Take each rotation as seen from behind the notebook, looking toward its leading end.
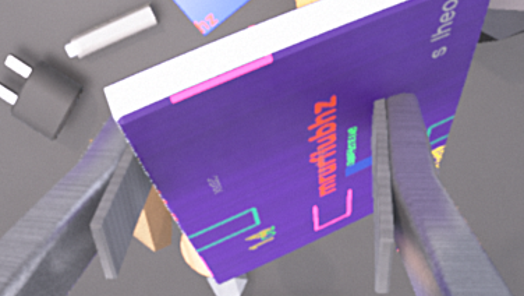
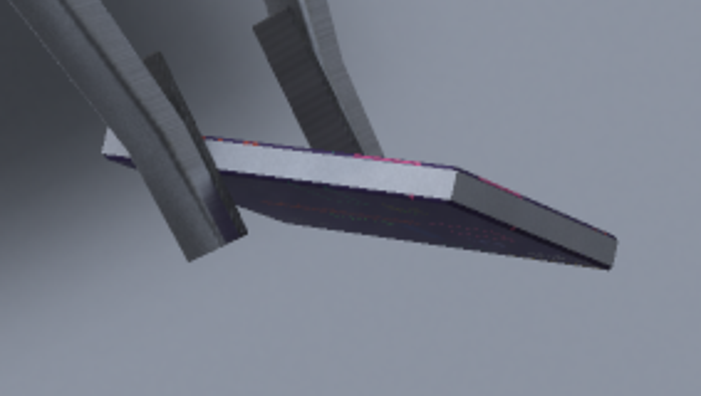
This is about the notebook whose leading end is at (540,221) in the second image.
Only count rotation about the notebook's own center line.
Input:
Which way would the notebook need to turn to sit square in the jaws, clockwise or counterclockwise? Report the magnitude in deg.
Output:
Clockwise, 29°

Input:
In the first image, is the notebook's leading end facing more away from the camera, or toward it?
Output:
Away
